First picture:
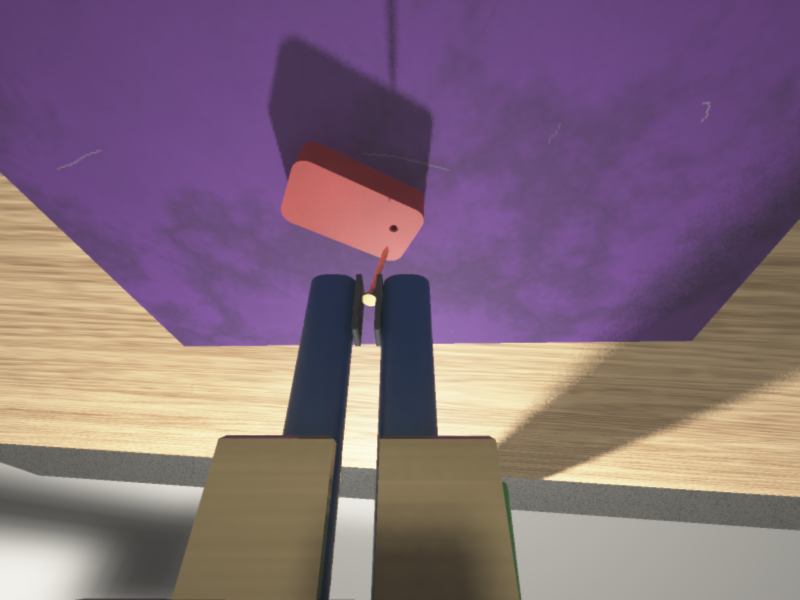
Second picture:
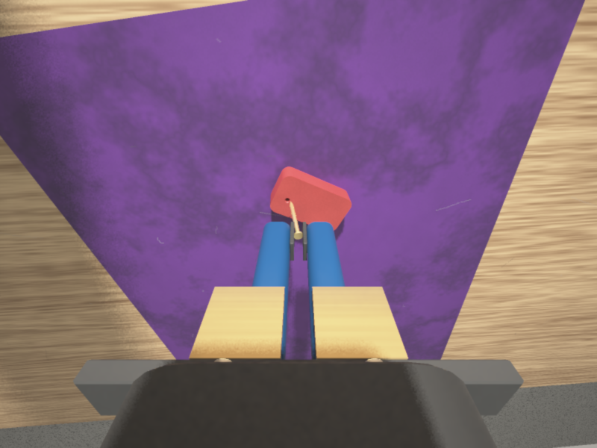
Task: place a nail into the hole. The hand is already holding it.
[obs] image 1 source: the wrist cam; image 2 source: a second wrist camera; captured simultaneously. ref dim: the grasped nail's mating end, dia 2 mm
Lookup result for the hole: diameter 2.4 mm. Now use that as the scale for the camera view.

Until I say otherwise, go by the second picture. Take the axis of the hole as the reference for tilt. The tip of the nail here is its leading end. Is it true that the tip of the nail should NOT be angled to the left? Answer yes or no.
yes
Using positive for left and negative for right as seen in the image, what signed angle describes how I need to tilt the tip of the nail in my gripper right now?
-5°
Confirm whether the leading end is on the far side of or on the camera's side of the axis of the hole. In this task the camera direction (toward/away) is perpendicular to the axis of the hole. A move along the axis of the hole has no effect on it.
camera's side
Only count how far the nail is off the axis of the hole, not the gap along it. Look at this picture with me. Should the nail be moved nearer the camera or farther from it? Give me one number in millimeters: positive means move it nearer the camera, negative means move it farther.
-2.8 mm
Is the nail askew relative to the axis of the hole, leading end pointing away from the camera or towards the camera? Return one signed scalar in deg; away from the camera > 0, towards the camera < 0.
-7
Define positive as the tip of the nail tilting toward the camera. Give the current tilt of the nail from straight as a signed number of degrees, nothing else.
7
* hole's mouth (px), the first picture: x=393, y=228
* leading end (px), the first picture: x=387, y=246
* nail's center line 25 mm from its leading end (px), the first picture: x=371, y=295
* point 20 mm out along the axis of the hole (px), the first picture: x=388, y=269
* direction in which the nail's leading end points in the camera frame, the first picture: [0.16, -0.68, 0.72]
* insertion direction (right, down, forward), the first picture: [0.07, -0.76, 0.64]
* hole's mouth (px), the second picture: x=287, y=200
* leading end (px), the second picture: x=290, y=201
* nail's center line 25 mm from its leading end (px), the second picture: x=297, y=233
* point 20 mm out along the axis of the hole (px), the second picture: x=288, y=220
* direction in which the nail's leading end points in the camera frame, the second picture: [-0.16, -0.67, 0.72]
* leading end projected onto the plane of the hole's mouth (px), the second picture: x=290, y=196
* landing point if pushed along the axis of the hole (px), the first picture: x=389, y=234
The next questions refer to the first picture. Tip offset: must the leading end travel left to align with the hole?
no
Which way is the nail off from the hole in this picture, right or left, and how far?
Left, 1.3 mm
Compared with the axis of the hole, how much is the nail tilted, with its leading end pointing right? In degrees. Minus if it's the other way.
6
